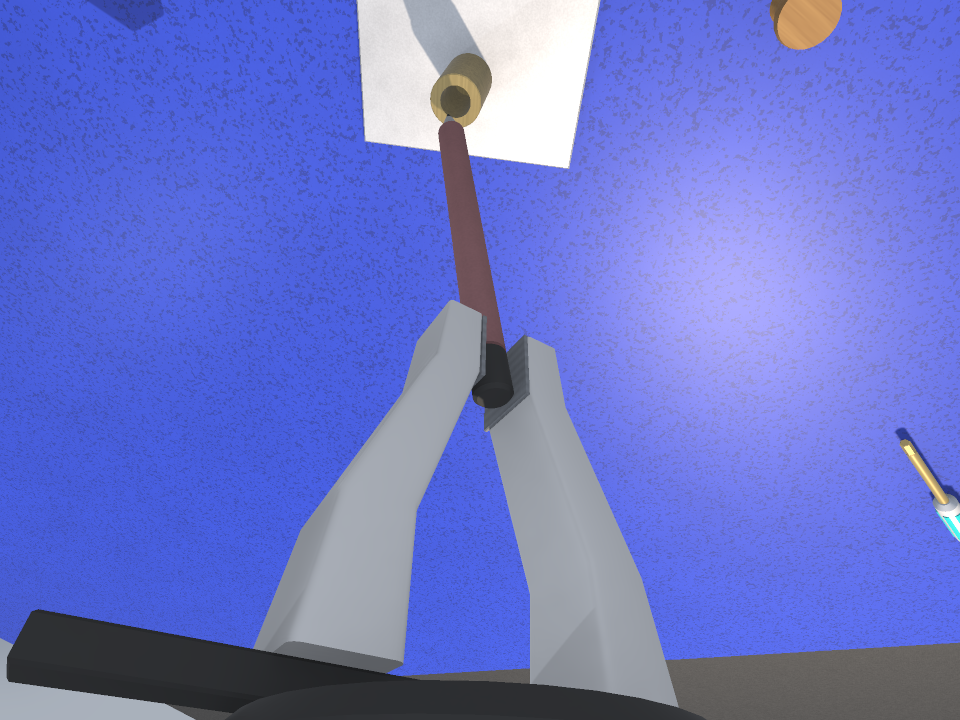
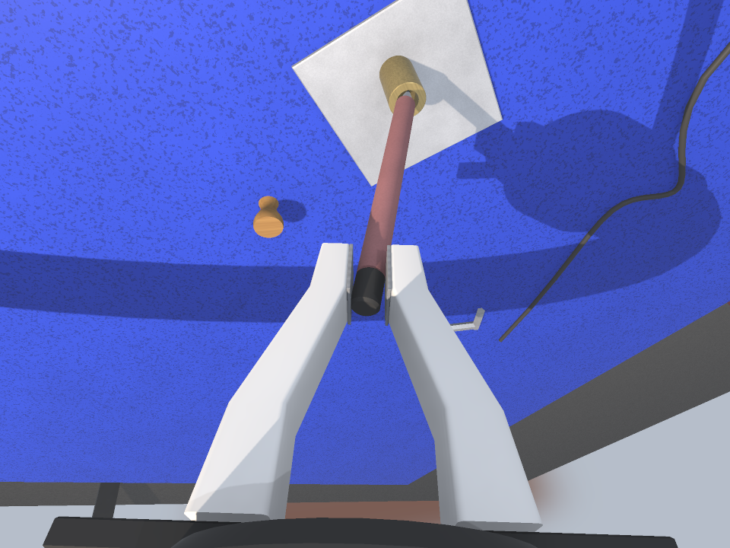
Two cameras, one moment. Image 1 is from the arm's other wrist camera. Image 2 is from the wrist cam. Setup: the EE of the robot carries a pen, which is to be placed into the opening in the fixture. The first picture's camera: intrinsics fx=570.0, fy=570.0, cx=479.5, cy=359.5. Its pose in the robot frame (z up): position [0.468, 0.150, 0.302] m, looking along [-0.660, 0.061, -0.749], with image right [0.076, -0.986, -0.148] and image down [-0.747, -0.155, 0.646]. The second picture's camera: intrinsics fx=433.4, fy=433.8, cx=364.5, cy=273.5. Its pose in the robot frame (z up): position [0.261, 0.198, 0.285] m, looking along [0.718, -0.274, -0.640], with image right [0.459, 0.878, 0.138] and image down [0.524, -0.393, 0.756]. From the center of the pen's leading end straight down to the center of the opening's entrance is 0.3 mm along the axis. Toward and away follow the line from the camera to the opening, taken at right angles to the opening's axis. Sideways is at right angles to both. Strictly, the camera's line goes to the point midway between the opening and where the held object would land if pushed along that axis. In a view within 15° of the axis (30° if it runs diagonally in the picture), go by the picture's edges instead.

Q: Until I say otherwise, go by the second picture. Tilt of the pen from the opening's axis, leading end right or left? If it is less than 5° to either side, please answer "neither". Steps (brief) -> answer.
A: Leading end at (408, 90)
50 mm back along its center line: (397, 143)
If it were straight, that would be at (430, 143)
The difference has a component of 30.1 px left
At about 2.2 px/mm, that's 30.1 / 2.2 = 13.7 mm
Its rear end leans asin(13.7 / 50) = 16° that way, so its leading end points right
Answer: right
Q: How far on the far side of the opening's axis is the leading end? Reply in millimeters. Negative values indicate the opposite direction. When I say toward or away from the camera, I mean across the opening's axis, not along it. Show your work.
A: The second picture: leading end at (408, 90), opening at (407, 101)
The first picture: leading end at (448, 115), opening at (455, 101)
Let g be the gap along the axis, d the offset away from the second picture's camera, and s the offset to the right in the second picture
s ≈ 2.4 mm
In the second picture it looks -4.6 mm out along the axis: 0.51 g + 0.86 d - 0.01 s = -4.6
In the first picture it looks 5.8 mm out along the axis: 0.34 g - 0.85 d + 0.4 s = 5.8
Solving: g = 0.4 mm, d = -5.5 mm
Answer: -5.5
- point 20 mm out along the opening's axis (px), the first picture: (445, 118)
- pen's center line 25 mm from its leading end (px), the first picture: (453, 146)
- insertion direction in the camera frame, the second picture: [-0.14, -0.76, 0.64]
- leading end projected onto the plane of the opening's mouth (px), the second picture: (408, 90)
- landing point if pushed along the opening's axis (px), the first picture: (448, 114)
